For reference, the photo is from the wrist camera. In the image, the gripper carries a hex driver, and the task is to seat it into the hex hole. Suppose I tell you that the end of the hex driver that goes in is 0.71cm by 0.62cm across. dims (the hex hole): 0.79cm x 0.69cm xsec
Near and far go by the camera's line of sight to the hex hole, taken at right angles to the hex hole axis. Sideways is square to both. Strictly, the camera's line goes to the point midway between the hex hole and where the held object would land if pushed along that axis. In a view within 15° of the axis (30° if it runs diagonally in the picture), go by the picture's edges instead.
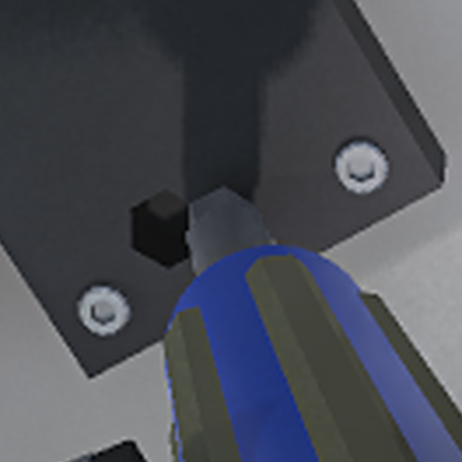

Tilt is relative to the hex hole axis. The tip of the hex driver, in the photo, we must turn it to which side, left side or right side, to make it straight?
right

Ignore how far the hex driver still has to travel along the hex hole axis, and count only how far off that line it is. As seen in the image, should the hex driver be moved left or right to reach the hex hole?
Left

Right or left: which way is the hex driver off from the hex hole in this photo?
It's off to the right.

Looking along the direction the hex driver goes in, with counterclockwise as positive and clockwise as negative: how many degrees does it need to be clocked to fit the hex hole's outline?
5°

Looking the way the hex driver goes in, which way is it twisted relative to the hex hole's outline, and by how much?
Clockwise, 5°

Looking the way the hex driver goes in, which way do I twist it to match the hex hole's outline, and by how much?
Counterclockwise, 5°

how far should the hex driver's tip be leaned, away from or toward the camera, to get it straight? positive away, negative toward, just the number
-12°

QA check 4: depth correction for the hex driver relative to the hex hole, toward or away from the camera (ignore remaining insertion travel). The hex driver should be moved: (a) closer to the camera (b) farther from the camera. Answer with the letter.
b
